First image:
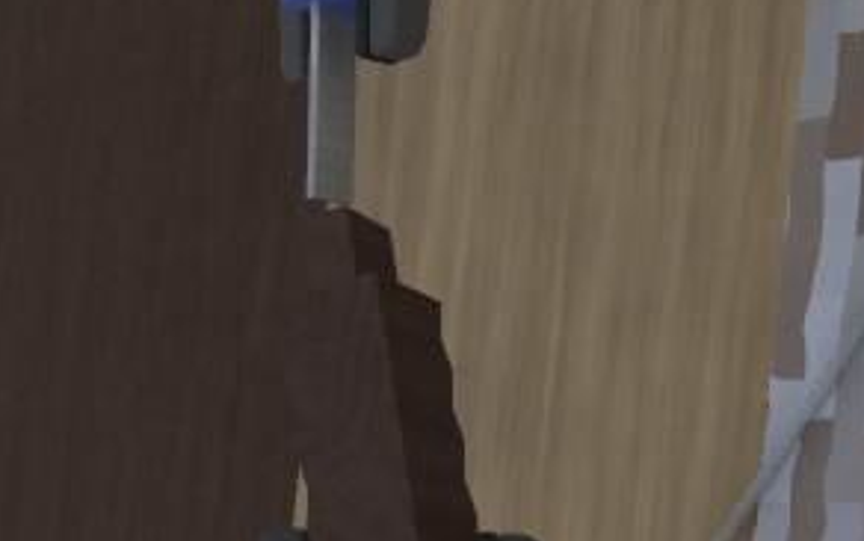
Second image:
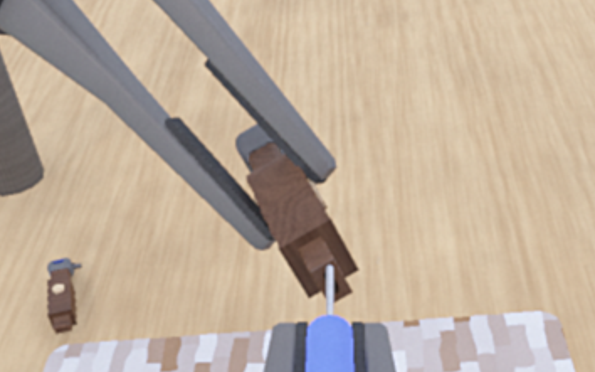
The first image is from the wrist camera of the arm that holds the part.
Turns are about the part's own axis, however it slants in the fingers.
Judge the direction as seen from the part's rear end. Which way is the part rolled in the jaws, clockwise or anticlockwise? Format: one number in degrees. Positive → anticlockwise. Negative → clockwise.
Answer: 29

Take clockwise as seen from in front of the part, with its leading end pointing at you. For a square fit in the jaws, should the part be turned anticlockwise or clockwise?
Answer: Anticlockwise

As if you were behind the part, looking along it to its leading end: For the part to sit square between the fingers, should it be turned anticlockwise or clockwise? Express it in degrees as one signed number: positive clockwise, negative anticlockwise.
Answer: 29

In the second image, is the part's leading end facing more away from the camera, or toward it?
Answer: Toward
